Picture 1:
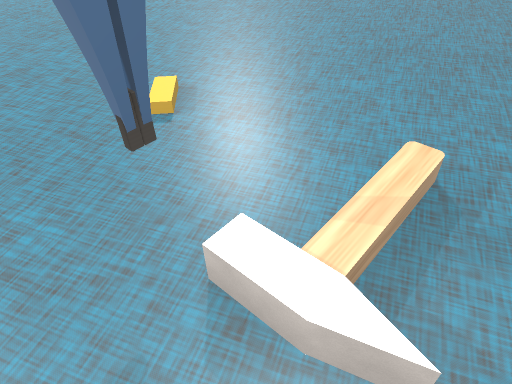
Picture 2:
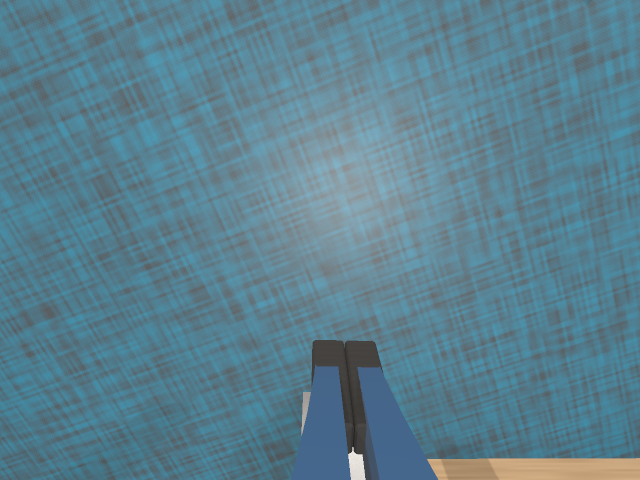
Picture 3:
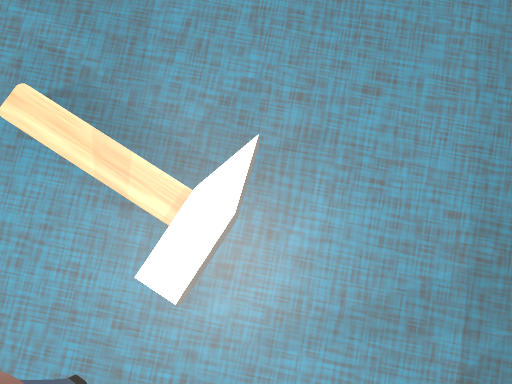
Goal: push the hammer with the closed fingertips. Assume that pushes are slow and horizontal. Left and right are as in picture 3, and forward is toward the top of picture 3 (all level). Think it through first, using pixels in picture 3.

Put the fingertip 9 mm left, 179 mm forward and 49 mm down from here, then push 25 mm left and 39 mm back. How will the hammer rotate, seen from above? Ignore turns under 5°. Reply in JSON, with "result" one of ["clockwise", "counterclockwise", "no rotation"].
Center of mass: (192, 223)
Path: (108, 109) to (69, 164)
Looking along the push, its line passes 95 mm right of the center of mass.
Pushing on the right turns it counterclockwise.
Answer: {"result": "counterclockwise"}
